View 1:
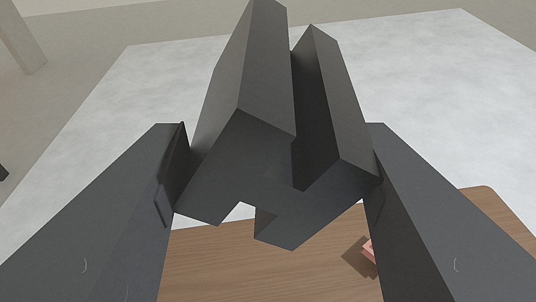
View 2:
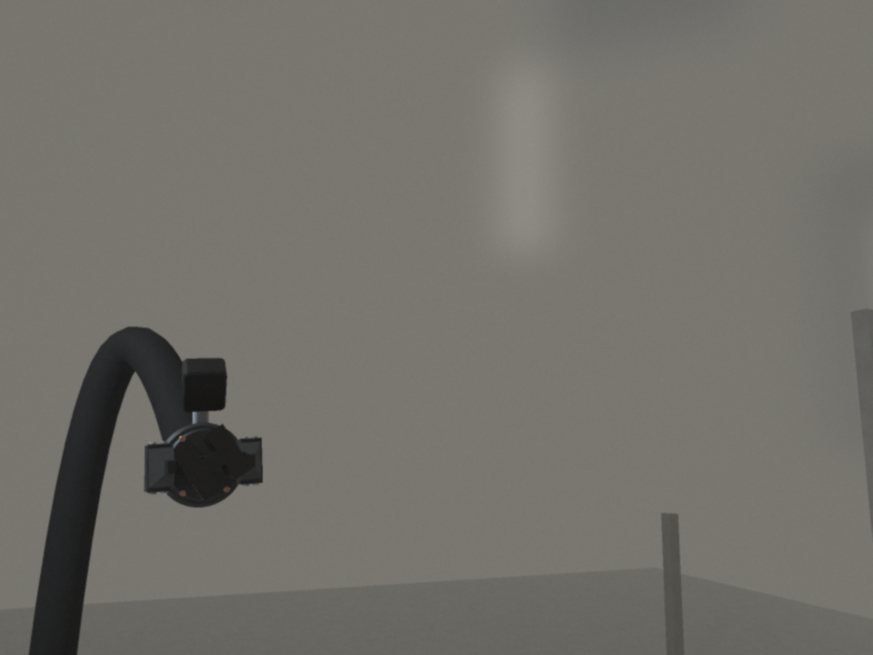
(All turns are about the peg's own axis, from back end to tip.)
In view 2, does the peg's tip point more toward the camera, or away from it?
Toward
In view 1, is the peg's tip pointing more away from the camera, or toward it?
Away
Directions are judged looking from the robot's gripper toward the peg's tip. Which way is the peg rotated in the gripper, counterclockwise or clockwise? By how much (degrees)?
Clockwise, 31 deg
